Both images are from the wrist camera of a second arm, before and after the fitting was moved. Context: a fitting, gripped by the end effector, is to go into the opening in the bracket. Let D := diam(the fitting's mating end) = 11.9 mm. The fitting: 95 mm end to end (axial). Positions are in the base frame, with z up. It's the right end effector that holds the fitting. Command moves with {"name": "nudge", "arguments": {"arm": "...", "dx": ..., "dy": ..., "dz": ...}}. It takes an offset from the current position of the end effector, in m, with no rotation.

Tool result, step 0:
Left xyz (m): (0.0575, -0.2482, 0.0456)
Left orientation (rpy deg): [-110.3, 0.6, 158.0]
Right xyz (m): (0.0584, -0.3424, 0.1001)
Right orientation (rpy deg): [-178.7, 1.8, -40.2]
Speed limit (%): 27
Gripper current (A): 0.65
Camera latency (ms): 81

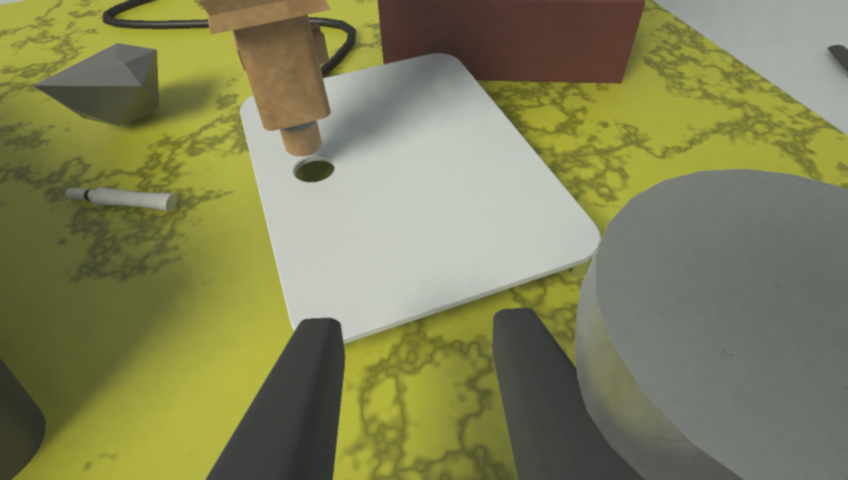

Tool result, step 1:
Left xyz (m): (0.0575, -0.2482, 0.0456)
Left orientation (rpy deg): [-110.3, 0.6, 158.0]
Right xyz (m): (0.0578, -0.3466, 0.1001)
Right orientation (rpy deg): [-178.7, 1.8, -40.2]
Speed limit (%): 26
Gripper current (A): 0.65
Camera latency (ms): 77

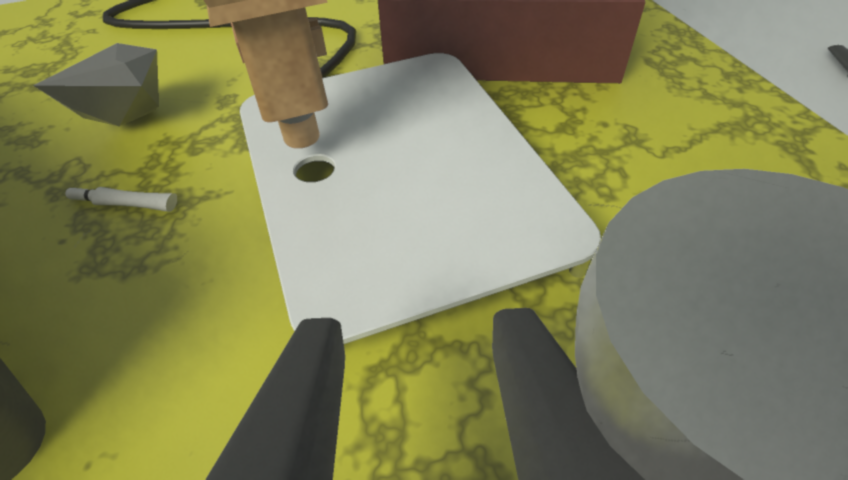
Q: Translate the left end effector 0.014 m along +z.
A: {"name": "nudge", "arguments": {"arm": "left", "dx": 0.0000, "dy": 0.0000, "dz": 0.0140}}

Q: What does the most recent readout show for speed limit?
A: 26%

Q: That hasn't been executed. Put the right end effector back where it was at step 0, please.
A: {"name": "nudge", "arguments": {"arm": "right", "dx": 0.0006, "dy": 0.0042, "dz": 0.0000}}
